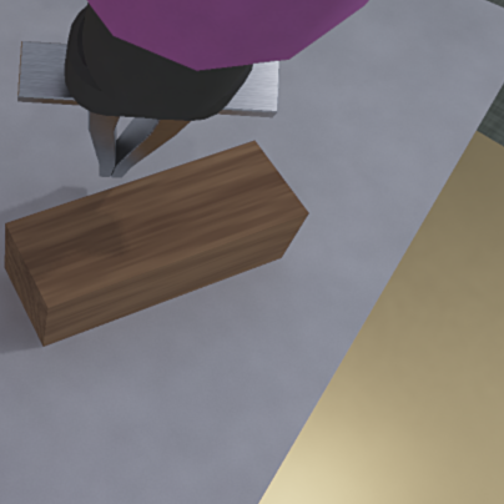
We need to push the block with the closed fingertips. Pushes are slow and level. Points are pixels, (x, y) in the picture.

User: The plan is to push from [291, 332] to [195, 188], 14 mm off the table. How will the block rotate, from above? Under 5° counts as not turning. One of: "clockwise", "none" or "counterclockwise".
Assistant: counterclockwise
